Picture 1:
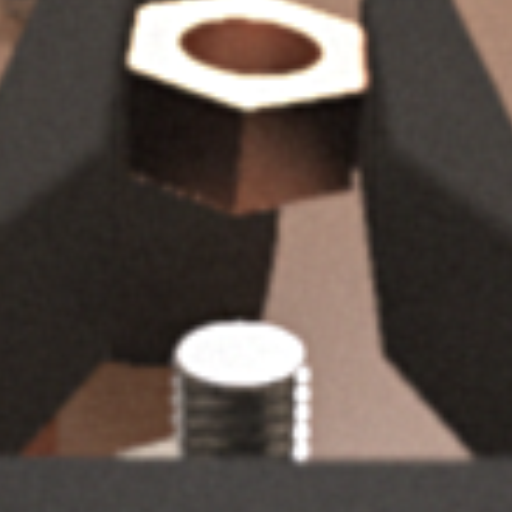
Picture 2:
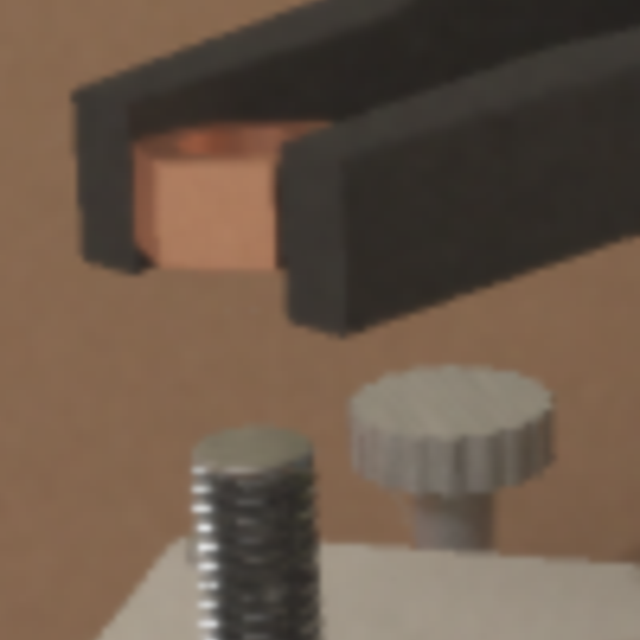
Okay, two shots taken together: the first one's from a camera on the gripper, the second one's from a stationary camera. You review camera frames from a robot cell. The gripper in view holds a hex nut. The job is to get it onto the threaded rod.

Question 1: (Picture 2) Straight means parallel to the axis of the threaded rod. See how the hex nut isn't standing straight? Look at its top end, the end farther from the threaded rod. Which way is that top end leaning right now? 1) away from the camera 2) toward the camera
1
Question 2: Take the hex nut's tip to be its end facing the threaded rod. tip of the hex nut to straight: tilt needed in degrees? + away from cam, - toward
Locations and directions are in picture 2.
+7.1°
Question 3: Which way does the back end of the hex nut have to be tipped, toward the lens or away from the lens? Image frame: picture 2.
Toward the lens
